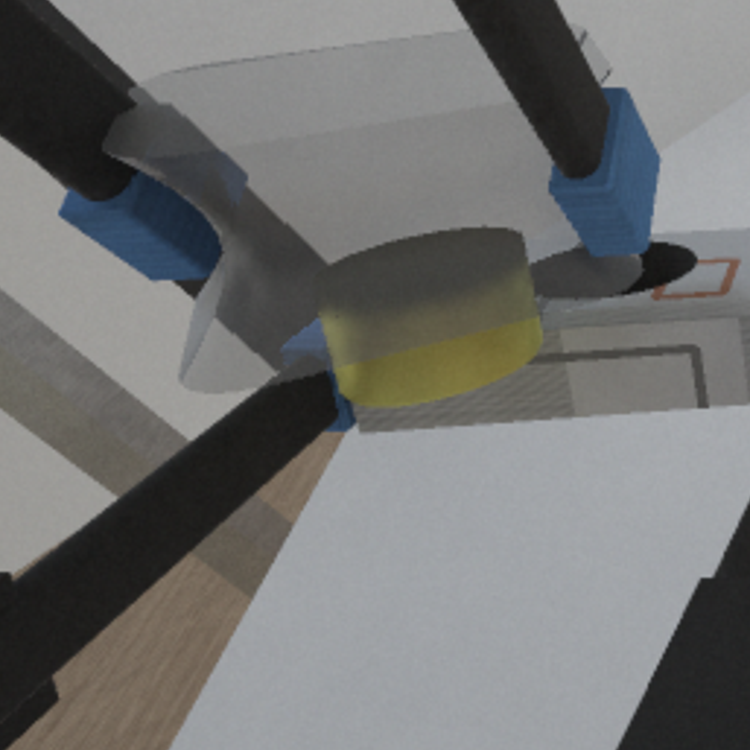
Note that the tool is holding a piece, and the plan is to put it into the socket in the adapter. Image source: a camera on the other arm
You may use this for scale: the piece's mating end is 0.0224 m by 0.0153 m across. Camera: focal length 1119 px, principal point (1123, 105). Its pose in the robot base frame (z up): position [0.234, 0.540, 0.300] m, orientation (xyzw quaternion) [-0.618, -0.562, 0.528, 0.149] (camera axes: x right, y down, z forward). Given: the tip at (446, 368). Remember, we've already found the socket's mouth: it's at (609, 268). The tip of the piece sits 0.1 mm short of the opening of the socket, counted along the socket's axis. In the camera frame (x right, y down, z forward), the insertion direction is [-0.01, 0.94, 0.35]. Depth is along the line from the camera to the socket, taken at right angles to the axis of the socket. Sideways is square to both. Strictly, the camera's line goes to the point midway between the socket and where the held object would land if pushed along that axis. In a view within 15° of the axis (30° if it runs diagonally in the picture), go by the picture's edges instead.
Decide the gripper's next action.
Turn the piece 25° clockwise, as seen from its rear end. Shift the piece 21 mm right and 18 mm away from the camera. Then push it straight in.
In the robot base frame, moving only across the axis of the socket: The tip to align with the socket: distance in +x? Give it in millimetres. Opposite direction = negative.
-27
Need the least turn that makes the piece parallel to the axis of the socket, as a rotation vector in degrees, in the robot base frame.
[0, 0, 0]
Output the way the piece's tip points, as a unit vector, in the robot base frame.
[0.22, -0.45, -0.86]
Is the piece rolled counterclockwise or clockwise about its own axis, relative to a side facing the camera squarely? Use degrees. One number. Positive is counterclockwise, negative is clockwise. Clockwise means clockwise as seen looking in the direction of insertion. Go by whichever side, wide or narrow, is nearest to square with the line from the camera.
-2
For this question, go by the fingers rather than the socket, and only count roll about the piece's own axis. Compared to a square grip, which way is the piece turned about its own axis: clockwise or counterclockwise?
counterclockwise
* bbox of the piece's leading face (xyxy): [347, 332, 539, 407]
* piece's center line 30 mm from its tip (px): (396, 149)
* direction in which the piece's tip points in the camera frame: [-0.01, 0.94, 0.35]
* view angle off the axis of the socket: 64°
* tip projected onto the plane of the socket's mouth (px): (447, 369)
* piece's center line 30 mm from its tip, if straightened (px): (396, 149)
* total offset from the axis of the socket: 28 mm
